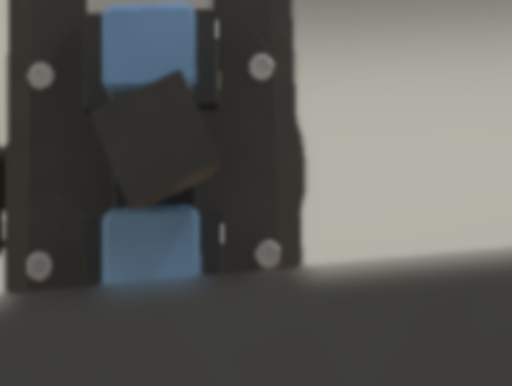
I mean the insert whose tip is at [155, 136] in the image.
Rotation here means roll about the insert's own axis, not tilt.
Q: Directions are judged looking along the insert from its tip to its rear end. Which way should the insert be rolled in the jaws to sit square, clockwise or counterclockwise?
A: Clockwise
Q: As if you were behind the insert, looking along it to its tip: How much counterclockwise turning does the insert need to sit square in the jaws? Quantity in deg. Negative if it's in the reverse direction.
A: 23
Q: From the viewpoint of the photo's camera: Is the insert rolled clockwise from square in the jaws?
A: No
